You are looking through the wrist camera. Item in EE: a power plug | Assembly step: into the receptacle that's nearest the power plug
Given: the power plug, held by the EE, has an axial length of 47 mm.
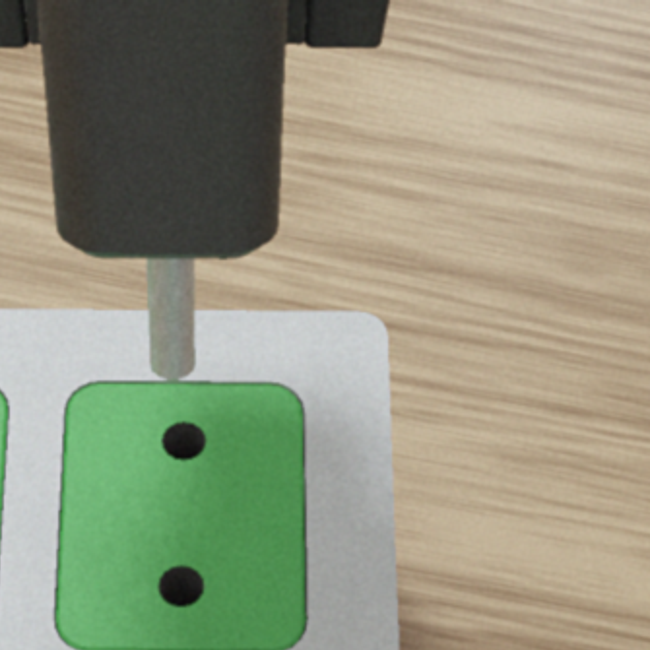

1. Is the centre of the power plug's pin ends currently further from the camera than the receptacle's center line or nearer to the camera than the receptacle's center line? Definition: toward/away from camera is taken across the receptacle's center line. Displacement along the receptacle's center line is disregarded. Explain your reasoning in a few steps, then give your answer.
Tip at [174, 310], receptacle at [182, 512]
Gap along the axis ≈ 29.3 mm
Pushed straight in, it lands at [180, 459]
Its miss has a component of 52.4 px further from the camera
Scale that way ≈ 7.54 px/mm
Offset = 52.4 / 7.54 = 6.9 mm
So: further
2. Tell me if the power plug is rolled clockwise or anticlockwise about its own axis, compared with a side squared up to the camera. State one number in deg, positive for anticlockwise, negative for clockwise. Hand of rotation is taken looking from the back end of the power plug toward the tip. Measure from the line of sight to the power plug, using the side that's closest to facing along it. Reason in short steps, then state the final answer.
Across its tip, its midline runs from [153, 310] to [195, 310]
Square to the camera, that would run from [153, 310] to [195, 309]
So it's rolled about 2° clockwise
So: -2
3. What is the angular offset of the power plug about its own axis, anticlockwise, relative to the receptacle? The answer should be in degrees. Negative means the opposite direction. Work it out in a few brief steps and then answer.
Across its tip, its midline runs from [153, 310] to [195, 310]
Matched to the receptacle, that would run from [153, 309] to [195, 310]
So it's rolled about 0°
So: 0
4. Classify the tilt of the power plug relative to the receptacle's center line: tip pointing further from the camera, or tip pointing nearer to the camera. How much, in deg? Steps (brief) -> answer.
If it were straight, the power plug would be seen about 36° from end-on
It's seen about 54° from end-on
Its back end leans 54 - 36 = 18° further from the camera, so its tip points nearer to the camera
So: nearer, 18°
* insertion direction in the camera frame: [0.00, 0.37, 0.93]
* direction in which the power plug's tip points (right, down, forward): [0.00, 0.65, 0.76]
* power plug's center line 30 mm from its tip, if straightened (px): [165, 93]
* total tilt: 18°
